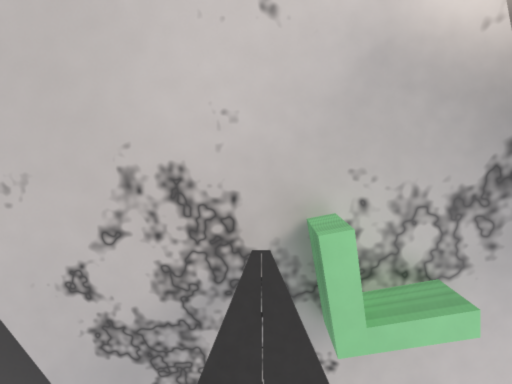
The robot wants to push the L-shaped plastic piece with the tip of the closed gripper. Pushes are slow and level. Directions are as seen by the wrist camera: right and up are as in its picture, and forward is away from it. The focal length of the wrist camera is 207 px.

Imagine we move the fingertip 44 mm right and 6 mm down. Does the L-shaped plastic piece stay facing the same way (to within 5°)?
No.

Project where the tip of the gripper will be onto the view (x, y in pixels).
(338, 270)
